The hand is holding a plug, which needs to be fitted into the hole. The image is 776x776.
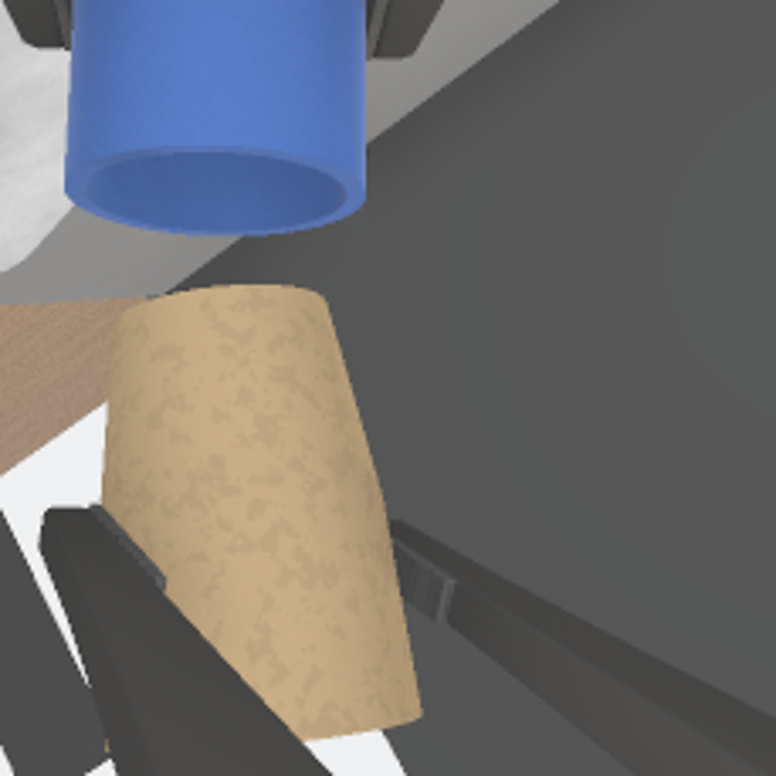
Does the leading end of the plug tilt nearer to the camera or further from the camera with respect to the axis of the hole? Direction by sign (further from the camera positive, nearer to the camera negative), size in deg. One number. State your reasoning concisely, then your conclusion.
If it were straight, the plug would be seen about 79° from end-on
It's seen about 75° from end-on
Its tail end leans 79 - 75 = 4° nearer to the camera, so its leading end points further from the camera
Answer: 4
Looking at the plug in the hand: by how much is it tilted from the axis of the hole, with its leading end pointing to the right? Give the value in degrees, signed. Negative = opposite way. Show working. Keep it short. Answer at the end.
Leading end at (220, 317)
30 mm back along its center line: (248, 582)
If it were straight, that would be at (213, 583)
The difference has a component of 34.2 px to the right
At about 9.14 px/mm, that's 34.2 / 9.14 = 3.7 mm
Its tail end leans asin(3.7 / 30) = 7° that way, so its leading end points to the left
Answer: -7
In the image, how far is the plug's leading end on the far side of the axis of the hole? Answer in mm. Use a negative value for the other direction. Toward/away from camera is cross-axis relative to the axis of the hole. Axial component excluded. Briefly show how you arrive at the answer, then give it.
Leading end at (220, 317), hole at (215, 196)
Gap along the axis ≈ 15.1 mm
Pushed straight in, it lands at (223, 191)
Its miss has a component of 4.8 px nearer to the camera
Scale that way ≈ 2.52 px/mm
Offset = 4.8 / 2.52 = 1.9 mm
Answer: -1.9
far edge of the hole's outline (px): (214, 231)
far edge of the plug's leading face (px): (220, 342)
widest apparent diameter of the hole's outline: 264 px
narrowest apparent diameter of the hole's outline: 79 px
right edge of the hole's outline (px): (346, 199)
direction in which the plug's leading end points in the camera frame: [-0.10, -0.96, 0.27]
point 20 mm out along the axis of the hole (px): (210, 361)
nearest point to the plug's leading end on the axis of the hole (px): (211, 320)
